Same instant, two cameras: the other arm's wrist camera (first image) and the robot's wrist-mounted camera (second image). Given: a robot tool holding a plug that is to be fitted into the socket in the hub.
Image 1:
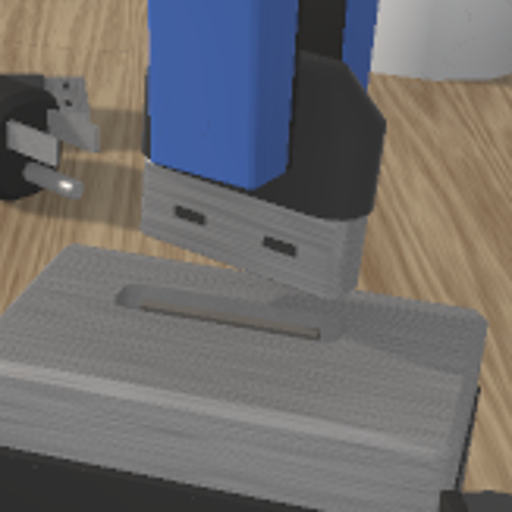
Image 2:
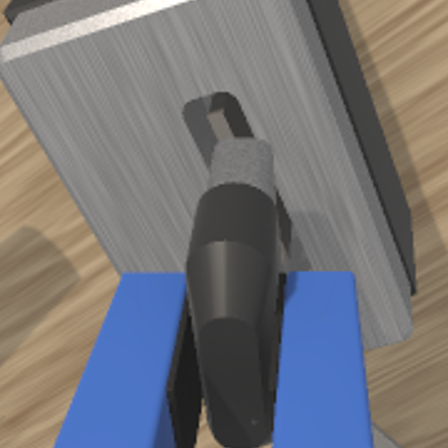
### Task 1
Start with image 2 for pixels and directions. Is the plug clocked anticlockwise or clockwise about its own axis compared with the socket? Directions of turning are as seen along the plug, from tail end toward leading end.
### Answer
Clockwise
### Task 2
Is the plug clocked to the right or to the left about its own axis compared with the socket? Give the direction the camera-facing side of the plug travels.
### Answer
Right
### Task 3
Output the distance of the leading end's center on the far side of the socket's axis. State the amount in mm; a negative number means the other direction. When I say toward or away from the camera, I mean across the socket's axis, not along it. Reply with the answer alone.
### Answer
1
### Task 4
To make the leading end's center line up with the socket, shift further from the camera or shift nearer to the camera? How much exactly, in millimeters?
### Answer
1 mm nearer
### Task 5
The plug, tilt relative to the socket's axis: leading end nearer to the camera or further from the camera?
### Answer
Nearer
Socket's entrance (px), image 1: [229, 312]
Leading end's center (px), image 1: [245, 257]
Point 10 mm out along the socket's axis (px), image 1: [233, 249]
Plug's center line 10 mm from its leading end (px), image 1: [252, 192]
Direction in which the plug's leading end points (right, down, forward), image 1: [-0.07, 0.84, 0.53]
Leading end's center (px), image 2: [251, 238]
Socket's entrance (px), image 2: [250, 195]
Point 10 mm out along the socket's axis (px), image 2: [244, 233]
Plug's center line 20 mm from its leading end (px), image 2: [240, 333]
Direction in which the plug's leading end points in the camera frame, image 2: [0.00, -0.69, 0.73]
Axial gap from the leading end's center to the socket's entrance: 9 mm
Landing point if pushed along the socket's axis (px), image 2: [256, 204]
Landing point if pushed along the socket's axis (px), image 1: [241, 313]
